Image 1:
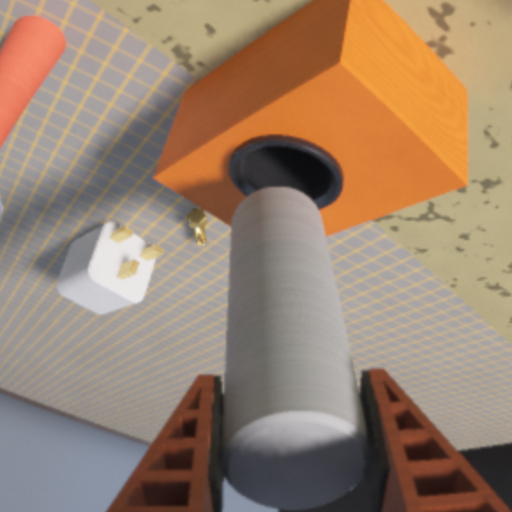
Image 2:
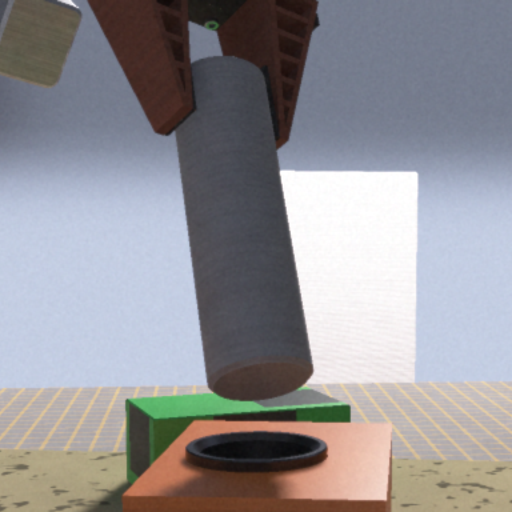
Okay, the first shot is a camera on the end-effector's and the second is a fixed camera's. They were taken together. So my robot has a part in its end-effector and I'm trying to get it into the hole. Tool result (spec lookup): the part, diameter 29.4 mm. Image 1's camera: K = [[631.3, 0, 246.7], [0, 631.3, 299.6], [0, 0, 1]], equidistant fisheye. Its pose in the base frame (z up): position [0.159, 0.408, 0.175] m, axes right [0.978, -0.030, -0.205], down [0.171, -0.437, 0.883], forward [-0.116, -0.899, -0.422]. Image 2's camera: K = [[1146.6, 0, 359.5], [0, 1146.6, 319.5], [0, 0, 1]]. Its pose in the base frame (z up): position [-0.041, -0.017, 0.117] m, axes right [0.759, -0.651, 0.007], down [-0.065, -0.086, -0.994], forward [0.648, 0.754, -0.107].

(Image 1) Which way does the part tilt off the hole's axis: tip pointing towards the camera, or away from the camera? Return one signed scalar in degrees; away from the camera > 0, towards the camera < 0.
31
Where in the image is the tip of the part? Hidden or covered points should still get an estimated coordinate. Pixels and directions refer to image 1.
[276, 226]
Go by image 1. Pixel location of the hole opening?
[285, 179]
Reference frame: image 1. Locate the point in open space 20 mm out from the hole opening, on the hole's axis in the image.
[274, 229]
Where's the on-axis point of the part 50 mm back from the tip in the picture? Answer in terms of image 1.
[284, 316]
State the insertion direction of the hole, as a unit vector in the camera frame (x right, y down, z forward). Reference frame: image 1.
[0.20, -0.88, 0.42]
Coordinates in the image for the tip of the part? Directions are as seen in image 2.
[261, 382]
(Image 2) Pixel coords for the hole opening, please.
[256, 445]
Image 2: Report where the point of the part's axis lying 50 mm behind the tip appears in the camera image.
[238, 224]
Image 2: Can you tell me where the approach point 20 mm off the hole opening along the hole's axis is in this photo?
[256, 373]
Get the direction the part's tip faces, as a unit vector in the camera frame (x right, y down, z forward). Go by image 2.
[0.17, 0.90, -0.41]
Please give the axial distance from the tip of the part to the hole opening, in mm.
17.7 mm
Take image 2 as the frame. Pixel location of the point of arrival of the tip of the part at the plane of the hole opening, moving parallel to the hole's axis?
[261, 445]
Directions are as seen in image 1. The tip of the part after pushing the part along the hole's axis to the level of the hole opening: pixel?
[286, 183]
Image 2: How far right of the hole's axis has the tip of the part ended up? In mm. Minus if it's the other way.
1.4
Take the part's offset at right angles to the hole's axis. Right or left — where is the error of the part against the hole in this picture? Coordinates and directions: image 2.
Right
